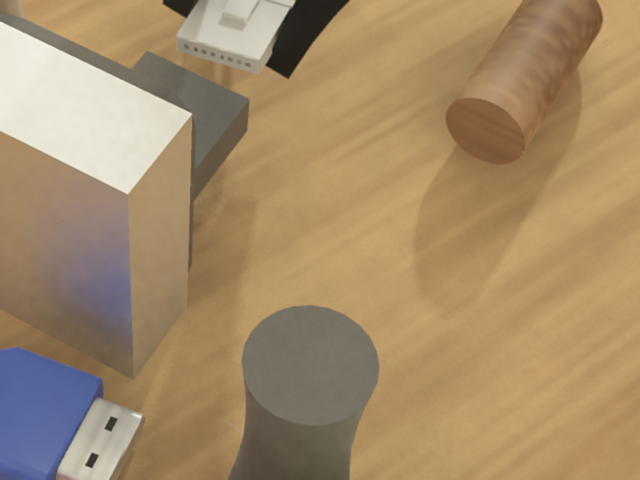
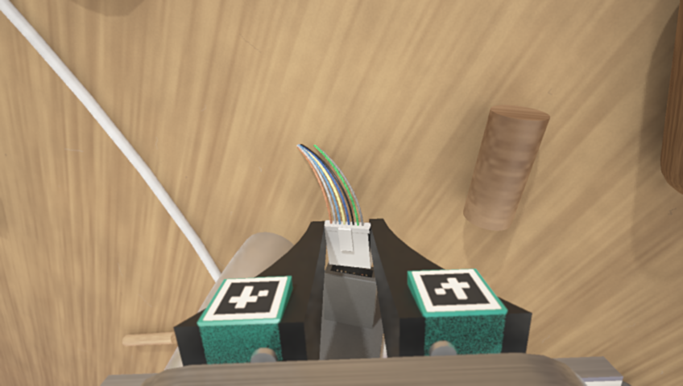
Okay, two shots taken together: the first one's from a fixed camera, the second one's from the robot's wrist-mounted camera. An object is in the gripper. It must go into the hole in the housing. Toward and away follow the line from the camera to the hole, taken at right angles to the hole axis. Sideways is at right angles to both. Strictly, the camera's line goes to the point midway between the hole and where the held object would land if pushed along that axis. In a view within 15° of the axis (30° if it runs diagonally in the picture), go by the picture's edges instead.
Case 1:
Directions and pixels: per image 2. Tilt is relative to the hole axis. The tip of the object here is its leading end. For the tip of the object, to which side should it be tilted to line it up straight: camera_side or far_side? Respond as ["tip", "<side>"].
["tip", "far_side"]

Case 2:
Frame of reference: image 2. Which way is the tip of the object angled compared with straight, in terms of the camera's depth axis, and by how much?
Toward the camera, 5.1°

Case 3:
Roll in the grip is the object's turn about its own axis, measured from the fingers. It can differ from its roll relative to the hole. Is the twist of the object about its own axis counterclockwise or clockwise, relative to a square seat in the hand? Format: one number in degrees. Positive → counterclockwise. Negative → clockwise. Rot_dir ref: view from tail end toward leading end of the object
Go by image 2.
-17.5

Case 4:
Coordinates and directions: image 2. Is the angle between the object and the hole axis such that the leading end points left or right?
Right

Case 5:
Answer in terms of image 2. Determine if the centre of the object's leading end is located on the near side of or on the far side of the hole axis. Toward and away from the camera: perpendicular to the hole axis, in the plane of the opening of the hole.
Near side

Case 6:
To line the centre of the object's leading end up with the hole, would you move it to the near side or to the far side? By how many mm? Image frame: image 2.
3.6 mm to the far side

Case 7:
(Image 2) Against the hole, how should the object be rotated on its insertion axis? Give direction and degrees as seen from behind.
Anticlockwise 4.0°

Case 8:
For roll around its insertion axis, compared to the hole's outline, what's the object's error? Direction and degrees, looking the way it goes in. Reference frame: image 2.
Clockwise 4.0°

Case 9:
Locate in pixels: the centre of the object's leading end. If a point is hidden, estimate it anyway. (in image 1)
(217, 55)

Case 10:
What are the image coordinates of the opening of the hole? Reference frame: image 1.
(198, 89)

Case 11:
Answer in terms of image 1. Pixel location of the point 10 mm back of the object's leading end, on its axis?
(235, 26)

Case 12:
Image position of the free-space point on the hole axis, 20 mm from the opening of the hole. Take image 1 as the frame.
(245, 31)

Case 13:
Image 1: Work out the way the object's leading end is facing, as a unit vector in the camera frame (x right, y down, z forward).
[-0.34, 0.71, -0.62]

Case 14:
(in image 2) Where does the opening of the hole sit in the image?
(351, 270)

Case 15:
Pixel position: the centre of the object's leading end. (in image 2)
(350, 263)

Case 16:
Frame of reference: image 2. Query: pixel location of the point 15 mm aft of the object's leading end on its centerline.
(347, 235)

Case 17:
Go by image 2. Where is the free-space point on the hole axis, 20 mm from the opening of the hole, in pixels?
(353, 236)

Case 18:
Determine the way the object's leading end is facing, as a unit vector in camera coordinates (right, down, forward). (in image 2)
[0.10, 0.91, 0.41]

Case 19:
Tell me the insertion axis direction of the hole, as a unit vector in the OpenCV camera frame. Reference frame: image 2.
[-0.01, 0.87, 0.50]

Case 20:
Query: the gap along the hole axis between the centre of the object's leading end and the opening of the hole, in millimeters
7.5

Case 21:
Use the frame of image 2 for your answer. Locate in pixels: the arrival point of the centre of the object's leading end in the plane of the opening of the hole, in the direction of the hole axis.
(350, 275)

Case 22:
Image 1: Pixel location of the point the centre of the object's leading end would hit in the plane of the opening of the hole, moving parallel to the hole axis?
(198, 78)
